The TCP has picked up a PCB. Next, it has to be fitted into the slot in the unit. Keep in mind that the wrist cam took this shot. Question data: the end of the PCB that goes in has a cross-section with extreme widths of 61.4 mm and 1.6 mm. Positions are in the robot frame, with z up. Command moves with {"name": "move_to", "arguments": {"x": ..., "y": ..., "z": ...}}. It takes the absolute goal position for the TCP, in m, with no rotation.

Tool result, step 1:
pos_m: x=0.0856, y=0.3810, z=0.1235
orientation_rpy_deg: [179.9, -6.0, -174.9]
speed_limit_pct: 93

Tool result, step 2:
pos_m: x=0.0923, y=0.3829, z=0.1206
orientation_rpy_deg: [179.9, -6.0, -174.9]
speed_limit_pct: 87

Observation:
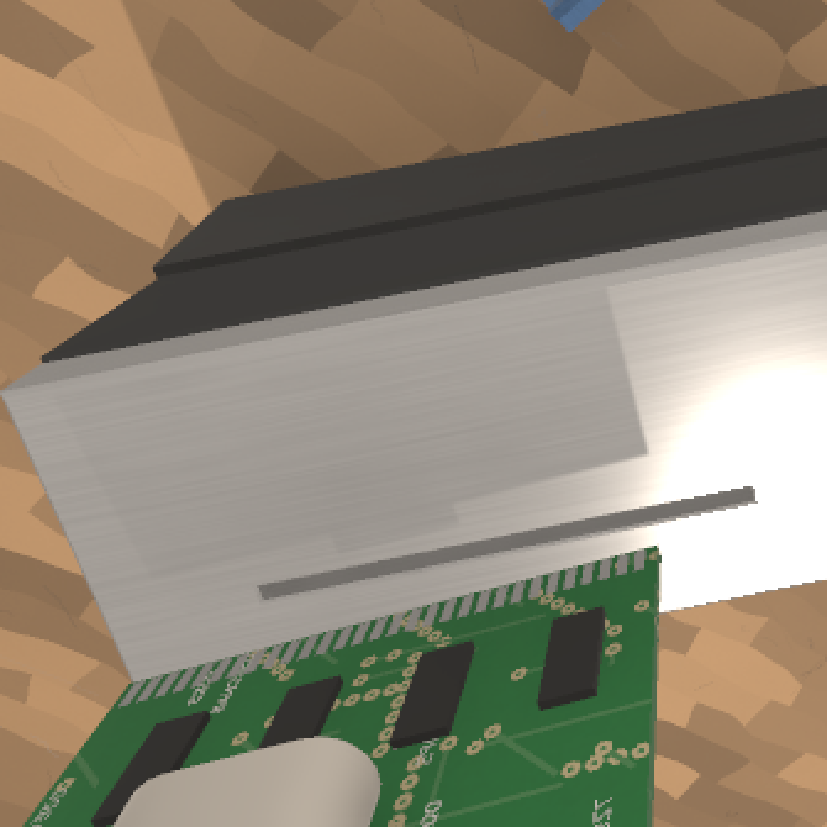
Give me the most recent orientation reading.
[179.9, -6.0, -174.9]

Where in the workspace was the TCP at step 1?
x=0.0856, y=0.3810, z=0.1235
